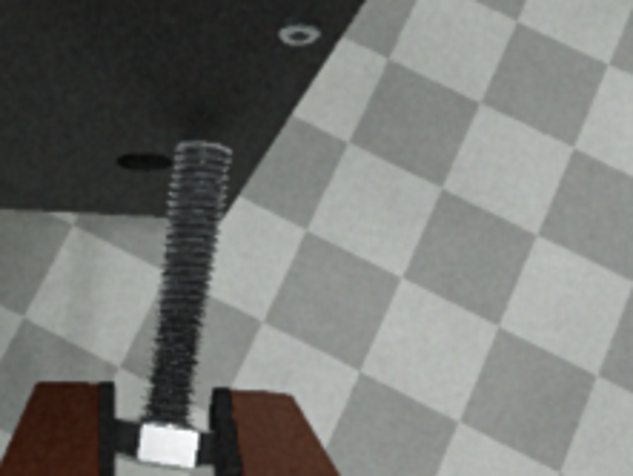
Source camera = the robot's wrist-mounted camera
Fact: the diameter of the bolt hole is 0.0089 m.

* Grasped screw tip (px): (204, 147)
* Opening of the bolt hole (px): (144, 162)
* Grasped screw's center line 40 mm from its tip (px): (164, 433)
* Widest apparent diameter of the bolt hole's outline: 57 px
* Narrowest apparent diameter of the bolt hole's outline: 18 px
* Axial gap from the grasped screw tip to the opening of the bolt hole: 2 mm
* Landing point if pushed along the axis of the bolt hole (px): (204, 133)
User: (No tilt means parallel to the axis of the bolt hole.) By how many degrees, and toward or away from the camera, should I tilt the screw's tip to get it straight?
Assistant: 7 degrees, away from the camera.
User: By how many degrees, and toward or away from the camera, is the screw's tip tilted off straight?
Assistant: 7 degrees, toward the camera.
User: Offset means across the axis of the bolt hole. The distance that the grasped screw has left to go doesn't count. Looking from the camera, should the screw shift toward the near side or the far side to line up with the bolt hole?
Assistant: Far side
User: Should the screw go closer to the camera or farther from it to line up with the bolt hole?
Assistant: Farther
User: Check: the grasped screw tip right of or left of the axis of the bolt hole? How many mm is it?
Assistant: Right, 9 mm
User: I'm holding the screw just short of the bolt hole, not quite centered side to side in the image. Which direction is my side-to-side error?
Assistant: Rightward.
